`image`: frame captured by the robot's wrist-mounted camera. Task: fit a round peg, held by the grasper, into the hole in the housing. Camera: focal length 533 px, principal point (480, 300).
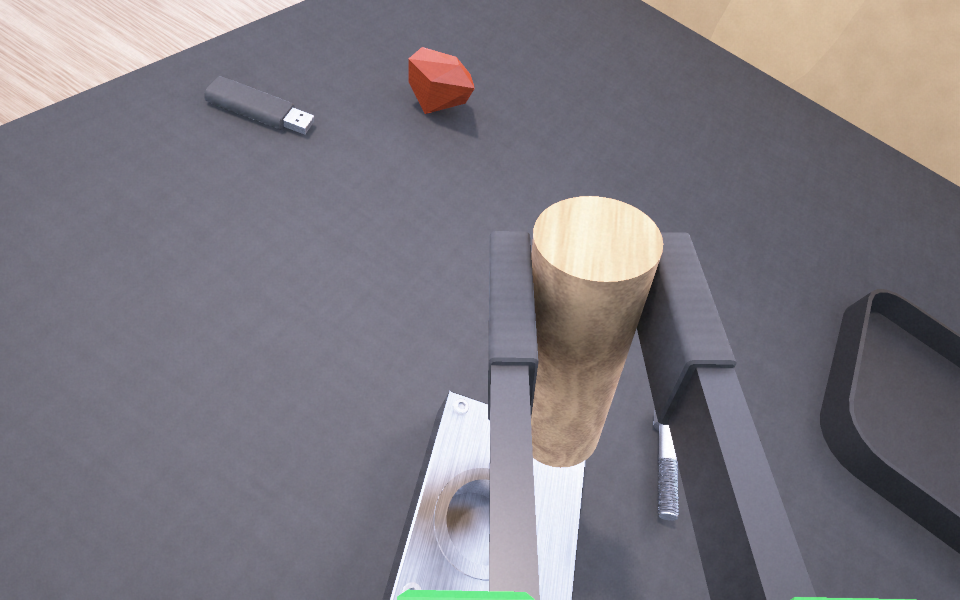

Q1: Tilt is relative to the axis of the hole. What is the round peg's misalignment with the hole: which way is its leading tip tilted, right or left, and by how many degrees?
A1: Right, 17 degrees

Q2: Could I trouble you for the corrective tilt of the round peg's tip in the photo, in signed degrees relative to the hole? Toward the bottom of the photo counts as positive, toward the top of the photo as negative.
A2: -7°

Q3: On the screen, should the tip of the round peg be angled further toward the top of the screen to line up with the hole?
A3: Yes

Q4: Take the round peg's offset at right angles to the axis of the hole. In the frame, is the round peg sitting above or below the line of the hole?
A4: Above

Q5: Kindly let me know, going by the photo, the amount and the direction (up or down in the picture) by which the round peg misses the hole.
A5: Up, 19.1 mm

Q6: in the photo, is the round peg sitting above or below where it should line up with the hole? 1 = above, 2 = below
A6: 1

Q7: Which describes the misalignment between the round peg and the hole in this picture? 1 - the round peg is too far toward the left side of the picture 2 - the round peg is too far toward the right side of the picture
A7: 2

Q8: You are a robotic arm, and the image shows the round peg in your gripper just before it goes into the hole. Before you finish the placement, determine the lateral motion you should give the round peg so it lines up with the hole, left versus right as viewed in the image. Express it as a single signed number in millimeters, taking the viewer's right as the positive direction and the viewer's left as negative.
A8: -11.3 mm

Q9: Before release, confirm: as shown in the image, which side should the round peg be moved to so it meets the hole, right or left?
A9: Left
